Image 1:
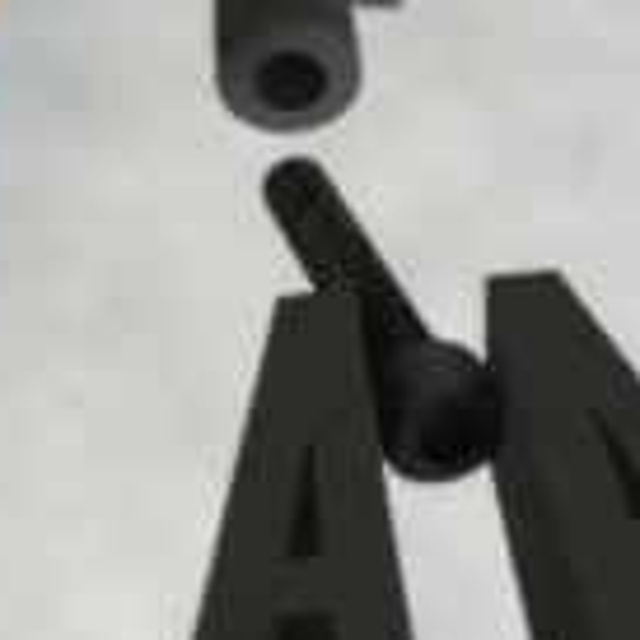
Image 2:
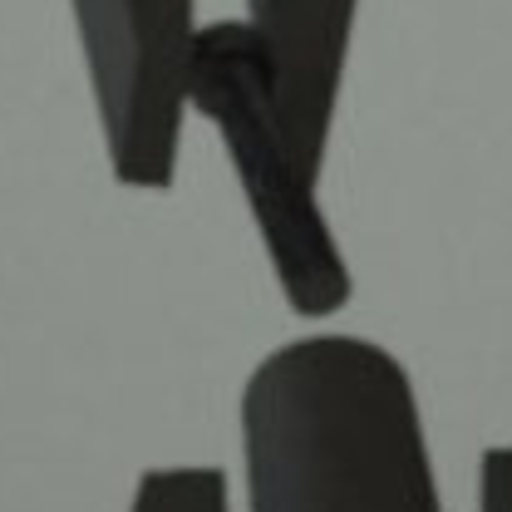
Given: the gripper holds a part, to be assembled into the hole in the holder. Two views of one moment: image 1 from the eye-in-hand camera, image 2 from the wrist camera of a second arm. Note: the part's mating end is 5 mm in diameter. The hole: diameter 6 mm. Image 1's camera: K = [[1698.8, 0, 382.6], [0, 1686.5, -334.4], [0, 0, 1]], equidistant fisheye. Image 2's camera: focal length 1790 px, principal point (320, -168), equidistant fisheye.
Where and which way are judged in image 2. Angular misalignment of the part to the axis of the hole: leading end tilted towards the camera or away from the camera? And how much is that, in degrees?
15° away

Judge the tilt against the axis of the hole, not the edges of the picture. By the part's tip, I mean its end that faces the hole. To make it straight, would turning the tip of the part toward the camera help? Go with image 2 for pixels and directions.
Yes
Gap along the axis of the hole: 12.7 mm
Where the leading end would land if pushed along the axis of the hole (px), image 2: (338, 391)
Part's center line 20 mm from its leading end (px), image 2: (251, 127)

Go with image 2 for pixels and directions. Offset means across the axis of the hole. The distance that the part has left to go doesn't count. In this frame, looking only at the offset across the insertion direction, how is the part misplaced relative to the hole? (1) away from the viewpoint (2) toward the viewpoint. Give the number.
2

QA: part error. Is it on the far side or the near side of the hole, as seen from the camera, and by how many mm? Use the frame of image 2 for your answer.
Near side, 0.8 mm
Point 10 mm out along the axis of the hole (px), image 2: (314, 325)
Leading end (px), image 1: (292, 184)
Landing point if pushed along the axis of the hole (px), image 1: (281, 72)
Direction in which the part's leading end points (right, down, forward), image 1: [-0.34, -0.21, 0.92]
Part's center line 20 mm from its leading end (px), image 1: (389, 339)
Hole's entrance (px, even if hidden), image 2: (326, 403)
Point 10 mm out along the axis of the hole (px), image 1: (299, 168)

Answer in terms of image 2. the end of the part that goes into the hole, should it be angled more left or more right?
left

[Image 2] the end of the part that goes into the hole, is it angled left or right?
right
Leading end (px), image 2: (321, 294)
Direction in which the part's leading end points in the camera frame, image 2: [0.28, 0.48, -0.83]
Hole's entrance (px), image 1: (289, 82)

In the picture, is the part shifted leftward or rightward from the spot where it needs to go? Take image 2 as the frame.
It's shifted rightward.
